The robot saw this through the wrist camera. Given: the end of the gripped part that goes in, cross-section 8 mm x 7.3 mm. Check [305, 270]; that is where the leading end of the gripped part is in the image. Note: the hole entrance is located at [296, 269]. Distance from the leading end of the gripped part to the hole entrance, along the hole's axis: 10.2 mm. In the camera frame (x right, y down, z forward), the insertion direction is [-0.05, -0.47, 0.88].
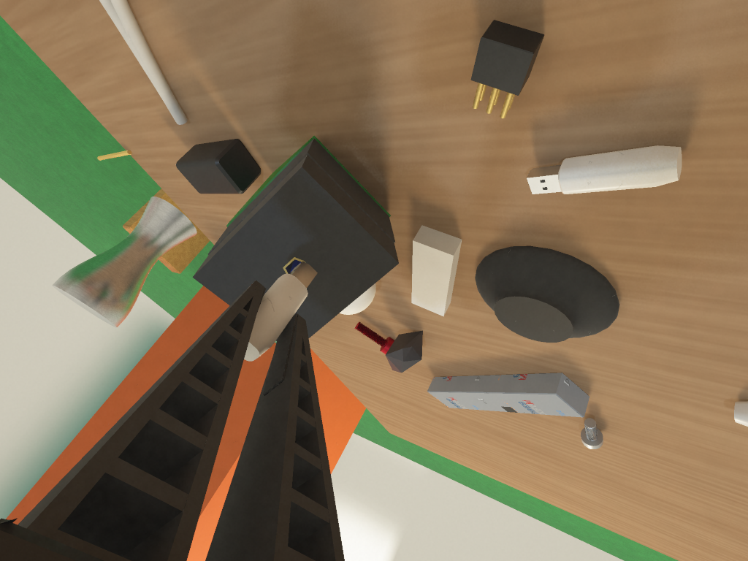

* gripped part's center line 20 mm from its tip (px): [282, 299]
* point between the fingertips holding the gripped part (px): [273, 308]
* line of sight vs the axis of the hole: 27°
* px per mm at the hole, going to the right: 2.4
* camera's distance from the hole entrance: 18.1 cm
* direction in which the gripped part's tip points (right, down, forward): [0.28, -0.55, 0.79]
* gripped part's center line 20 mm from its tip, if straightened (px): [300, 295]
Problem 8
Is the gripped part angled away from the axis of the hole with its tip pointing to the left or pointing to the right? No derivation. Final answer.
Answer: right
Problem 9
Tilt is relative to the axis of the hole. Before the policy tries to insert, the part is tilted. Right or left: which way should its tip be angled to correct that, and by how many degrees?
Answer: Left, 16 degrees
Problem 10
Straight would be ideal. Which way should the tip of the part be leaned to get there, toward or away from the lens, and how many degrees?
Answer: Away from the lens, 12°
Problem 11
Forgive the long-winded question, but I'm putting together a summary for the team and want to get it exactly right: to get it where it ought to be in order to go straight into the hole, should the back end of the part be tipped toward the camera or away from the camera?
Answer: Toward
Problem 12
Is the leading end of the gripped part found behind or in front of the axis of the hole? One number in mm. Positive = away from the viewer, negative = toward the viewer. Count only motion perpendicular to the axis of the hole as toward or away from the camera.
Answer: -5.7
